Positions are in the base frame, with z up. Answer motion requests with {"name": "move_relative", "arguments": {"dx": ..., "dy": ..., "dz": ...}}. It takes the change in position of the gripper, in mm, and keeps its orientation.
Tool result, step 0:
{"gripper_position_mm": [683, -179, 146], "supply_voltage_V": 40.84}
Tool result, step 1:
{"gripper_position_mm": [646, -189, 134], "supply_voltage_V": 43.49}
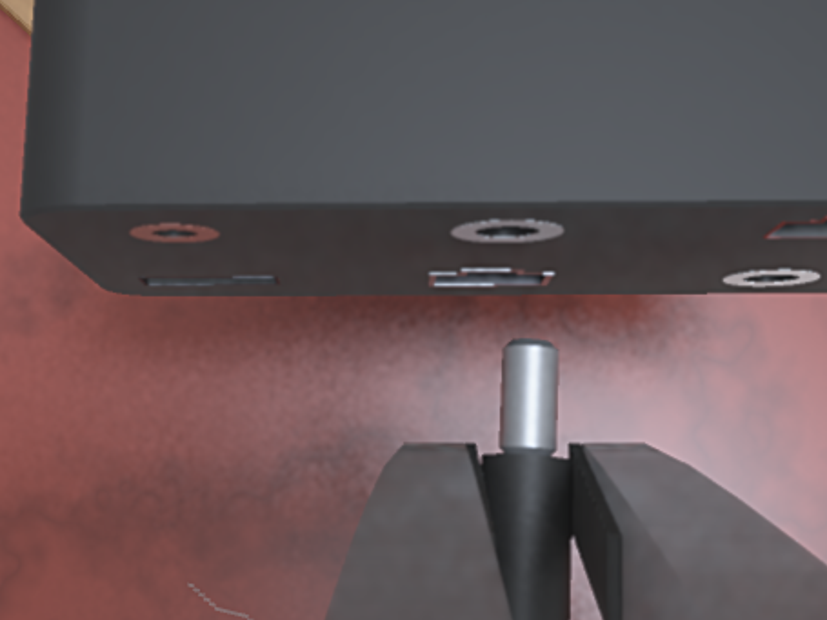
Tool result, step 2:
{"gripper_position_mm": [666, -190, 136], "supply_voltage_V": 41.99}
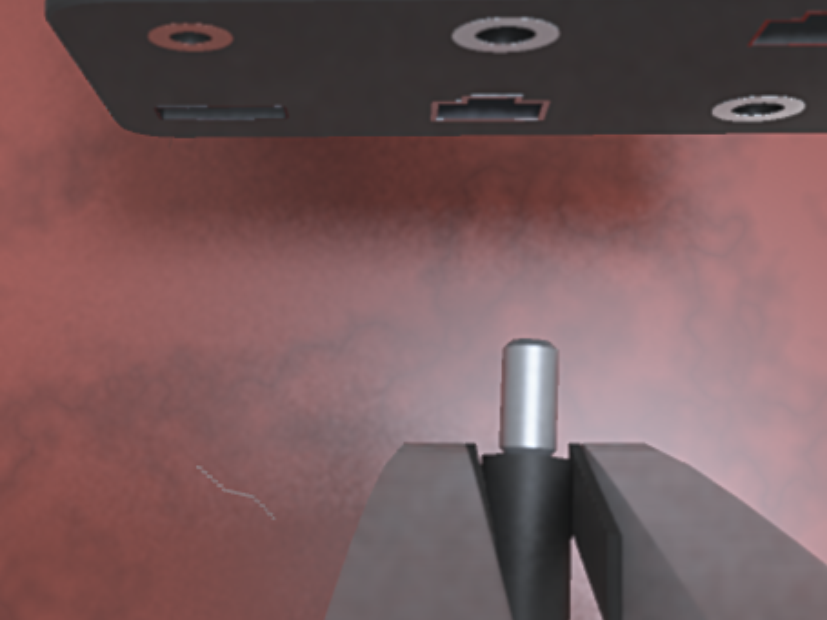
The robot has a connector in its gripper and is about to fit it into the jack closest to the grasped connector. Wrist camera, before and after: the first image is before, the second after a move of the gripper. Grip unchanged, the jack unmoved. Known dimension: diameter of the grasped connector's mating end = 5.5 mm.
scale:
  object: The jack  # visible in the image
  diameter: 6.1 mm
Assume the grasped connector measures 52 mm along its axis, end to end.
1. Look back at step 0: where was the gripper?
[683, -179, 146]
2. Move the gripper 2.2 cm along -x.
{"name": "move_relative", "arguments": {"dx": -22, "dy": 0, "dz": 0}}
